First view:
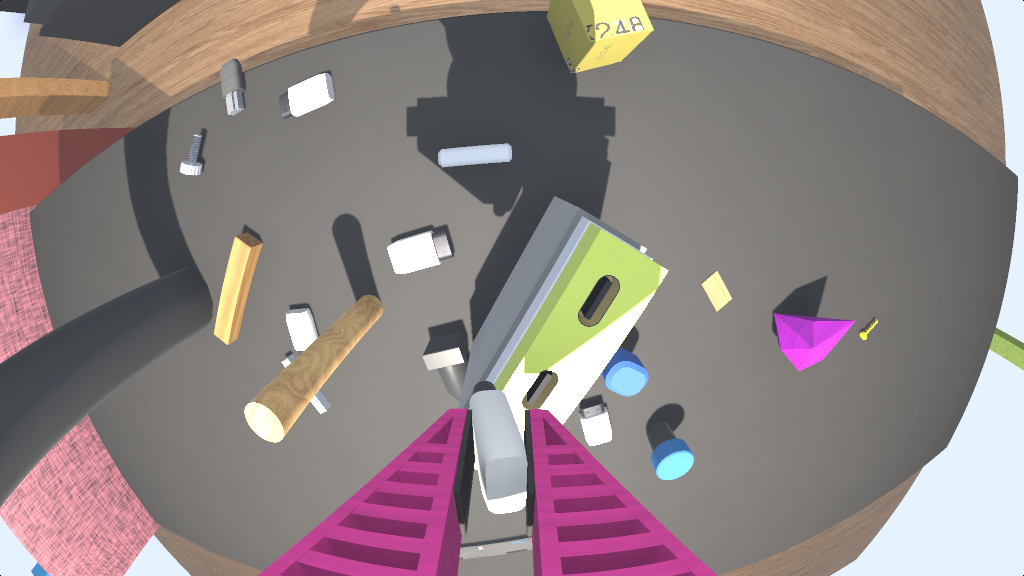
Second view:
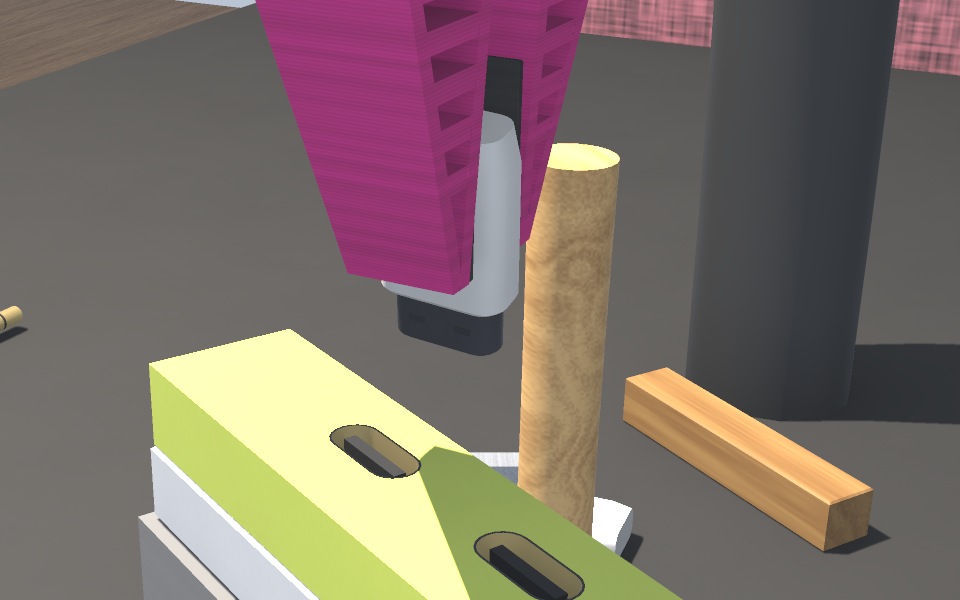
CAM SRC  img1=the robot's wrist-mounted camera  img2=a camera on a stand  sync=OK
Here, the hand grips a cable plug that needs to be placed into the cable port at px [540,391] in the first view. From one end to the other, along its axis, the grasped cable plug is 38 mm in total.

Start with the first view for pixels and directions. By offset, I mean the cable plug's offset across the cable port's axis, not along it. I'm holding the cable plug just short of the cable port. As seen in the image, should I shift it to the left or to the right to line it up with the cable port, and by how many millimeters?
To the right, 18.6 mm
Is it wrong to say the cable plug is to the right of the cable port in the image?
Yes
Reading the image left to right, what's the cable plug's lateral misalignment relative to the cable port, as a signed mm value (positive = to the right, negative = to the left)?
-18.6 mm
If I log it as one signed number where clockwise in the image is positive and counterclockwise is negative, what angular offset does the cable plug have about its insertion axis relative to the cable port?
-28°
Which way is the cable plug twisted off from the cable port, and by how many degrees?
Counterclockwise, 28°
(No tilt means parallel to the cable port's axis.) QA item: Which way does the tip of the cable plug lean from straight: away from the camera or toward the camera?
The tip leans 4° away from the camera.
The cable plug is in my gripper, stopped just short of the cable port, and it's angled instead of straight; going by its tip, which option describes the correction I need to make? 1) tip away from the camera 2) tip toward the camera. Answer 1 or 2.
2
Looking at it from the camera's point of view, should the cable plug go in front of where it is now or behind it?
behind
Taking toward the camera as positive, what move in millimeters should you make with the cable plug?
-3.5 mm
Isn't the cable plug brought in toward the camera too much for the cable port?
Yes
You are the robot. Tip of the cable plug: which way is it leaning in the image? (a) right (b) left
b
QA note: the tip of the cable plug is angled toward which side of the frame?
Left
